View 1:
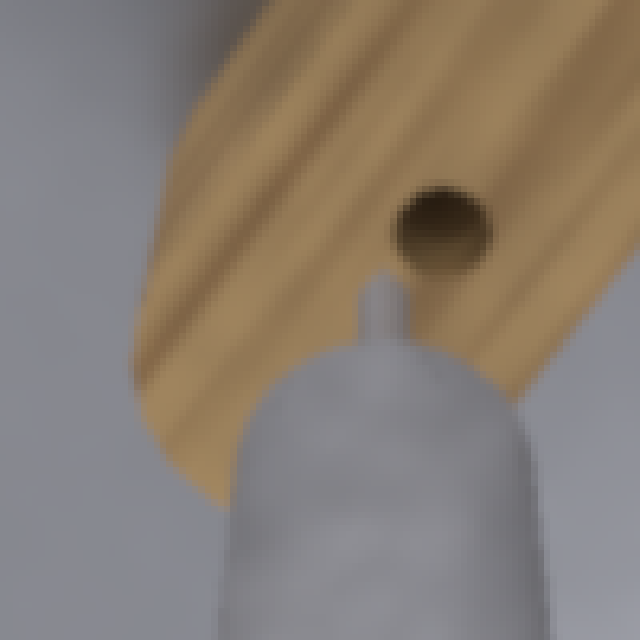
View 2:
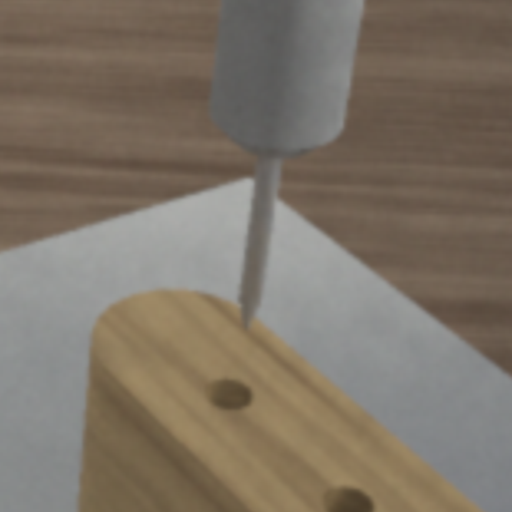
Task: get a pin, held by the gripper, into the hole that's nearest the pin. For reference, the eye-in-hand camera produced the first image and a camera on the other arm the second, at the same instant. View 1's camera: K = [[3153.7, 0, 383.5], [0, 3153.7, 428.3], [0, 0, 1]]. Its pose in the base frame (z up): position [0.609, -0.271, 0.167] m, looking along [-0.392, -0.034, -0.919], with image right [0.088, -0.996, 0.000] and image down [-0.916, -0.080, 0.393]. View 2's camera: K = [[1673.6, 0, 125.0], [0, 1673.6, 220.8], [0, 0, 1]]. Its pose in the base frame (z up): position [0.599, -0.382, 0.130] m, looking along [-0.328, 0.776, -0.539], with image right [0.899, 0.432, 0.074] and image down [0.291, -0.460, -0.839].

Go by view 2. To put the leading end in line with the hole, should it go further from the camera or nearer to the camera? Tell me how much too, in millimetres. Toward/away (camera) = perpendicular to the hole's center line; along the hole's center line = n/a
2 mm nearer
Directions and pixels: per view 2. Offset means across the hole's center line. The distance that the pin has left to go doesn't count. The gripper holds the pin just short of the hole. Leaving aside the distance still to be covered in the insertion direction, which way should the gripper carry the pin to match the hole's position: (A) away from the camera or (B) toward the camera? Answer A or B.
B
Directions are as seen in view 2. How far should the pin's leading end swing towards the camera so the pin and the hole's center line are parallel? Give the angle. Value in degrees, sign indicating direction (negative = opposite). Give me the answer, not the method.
0
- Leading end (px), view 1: (384, 273)
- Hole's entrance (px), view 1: (442, 233)
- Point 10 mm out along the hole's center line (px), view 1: (446, 320)
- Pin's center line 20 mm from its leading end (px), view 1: (384, 477)
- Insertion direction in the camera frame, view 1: [0.00, -0.39, 0.92]
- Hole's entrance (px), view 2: (228, 394)
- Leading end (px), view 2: (245, 330)
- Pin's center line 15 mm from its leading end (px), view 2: (267, 174)
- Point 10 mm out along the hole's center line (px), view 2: (242, 296)
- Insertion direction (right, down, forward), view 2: [-0.07, 0.84, 0.54]
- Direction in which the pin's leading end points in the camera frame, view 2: [-0.07, 0.84, 0.54]
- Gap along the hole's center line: 5 mm
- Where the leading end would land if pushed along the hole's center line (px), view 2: (239, 378)
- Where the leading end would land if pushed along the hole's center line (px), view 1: (384, 230)
